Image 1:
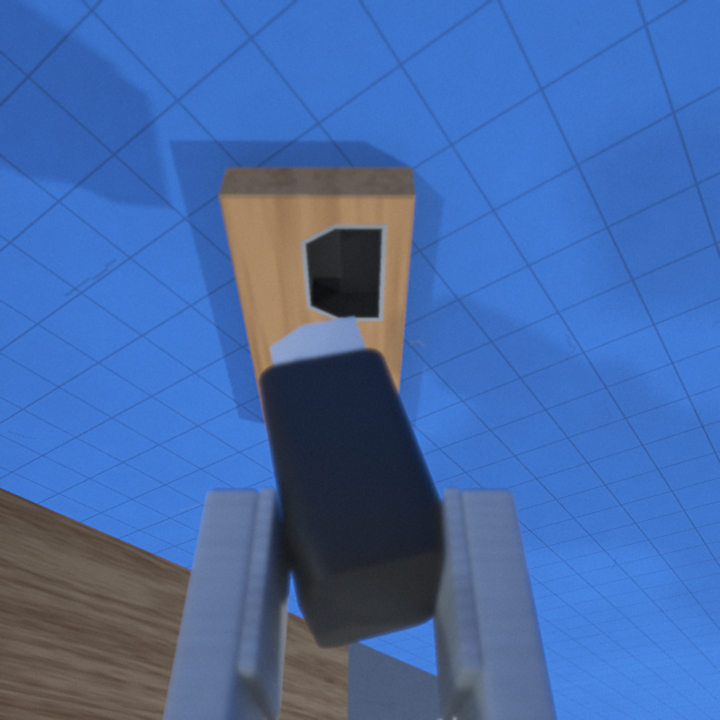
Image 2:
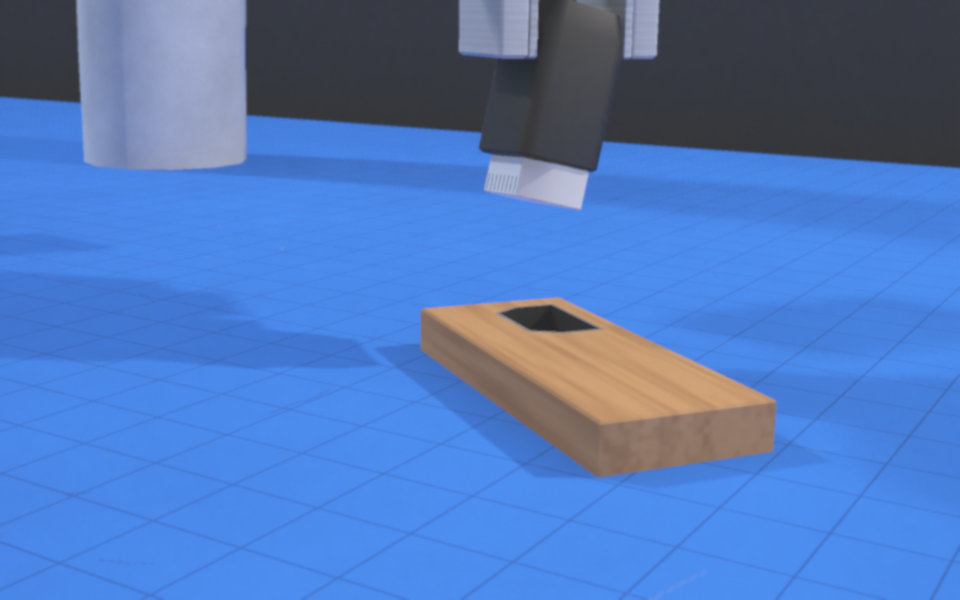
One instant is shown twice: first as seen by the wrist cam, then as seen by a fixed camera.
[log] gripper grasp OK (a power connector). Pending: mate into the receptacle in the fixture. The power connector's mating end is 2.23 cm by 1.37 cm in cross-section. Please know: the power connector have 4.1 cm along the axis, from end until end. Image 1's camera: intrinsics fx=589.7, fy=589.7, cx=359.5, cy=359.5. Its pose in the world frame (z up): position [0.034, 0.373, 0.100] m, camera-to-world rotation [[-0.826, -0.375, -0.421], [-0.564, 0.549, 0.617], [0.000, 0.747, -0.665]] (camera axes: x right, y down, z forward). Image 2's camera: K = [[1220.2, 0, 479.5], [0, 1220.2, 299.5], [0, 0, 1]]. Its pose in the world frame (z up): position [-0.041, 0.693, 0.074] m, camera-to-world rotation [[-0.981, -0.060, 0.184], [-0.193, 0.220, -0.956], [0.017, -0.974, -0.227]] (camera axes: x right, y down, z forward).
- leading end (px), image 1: (315, 372)
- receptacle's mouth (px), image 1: (344, 276)
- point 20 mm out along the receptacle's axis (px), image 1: (342, 350)
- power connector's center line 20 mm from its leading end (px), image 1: (341, 467)
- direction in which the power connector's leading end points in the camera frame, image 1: [-0.24, -0.68, 0.70]
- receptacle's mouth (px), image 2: (544, 319)
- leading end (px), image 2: (527, 199)
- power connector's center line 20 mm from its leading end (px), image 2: (547, 106)
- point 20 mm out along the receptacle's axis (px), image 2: (547, 228)
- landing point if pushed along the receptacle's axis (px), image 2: (524, 319)
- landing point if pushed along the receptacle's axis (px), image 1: (322, 272)

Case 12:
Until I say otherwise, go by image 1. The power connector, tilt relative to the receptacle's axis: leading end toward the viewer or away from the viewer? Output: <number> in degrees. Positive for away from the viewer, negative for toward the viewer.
5

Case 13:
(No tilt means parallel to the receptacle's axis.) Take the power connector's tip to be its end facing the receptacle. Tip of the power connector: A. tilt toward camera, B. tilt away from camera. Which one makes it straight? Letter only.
A

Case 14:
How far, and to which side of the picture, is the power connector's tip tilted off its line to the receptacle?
13° to the left

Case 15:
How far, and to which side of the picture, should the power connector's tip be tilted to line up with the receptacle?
13° to the right

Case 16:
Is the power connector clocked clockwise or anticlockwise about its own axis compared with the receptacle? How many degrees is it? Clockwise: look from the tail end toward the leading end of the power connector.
0 degrees

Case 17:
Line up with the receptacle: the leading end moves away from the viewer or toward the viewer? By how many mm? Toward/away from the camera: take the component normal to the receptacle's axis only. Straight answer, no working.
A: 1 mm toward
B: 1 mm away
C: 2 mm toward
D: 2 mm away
B

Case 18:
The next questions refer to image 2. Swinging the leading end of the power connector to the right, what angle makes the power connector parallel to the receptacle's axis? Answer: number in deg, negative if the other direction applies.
10
